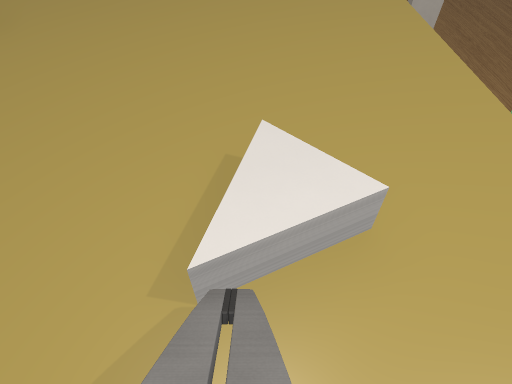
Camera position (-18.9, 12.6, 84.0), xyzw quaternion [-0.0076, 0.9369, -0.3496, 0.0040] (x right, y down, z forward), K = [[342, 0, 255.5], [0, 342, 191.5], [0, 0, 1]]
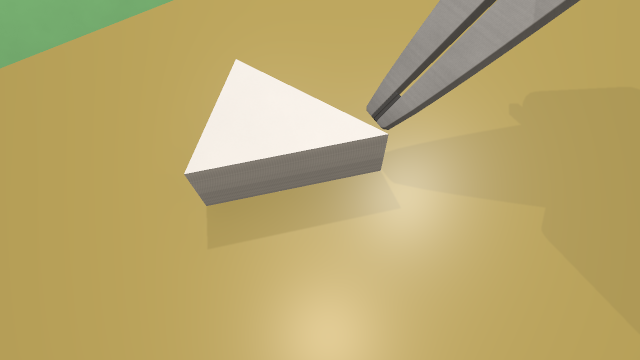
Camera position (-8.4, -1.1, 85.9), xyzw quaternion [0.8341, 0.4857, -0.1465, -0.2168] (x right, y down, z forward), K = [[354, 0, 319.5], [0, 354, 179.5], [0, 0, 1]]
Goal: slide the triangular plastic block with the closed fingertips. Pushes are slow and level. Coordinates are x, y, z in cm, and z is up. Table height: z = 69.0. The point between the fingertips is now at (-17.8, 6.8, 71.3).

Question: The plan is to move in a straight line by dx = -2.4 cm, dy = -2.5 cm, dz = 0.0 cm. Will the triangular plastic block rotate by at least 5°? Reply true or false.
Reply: false

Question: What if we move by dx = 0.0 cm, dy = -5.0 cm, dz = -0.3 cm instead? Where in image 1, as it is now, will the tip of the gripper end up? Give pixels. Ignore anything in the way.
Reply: (238, 199)

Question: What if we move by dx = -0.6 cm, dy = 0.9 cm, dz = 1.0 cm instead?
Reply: (244, 305)
